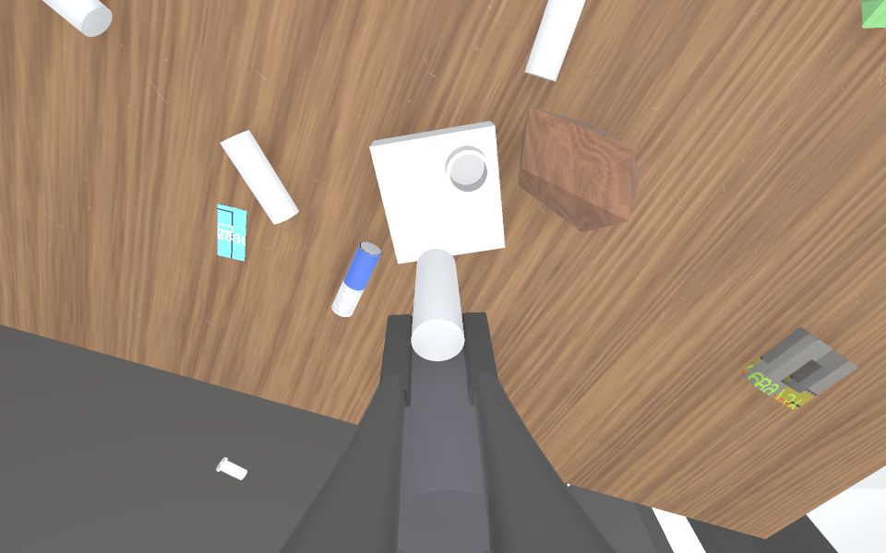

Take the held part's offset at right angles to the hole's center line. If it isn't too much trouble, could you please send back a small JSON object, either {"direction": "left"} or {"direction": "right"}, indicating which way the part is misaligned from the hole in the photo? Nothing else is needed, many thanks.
{"direction": "left"}
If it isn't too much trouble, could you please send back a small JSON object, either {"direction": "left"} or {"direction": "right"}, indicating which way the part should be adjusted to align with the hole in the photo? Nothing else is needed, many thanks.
{"direction": "right"}
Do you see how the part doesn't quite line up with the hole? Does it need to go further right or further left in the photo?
It needs to go further right.
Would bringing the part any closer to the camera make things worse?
No
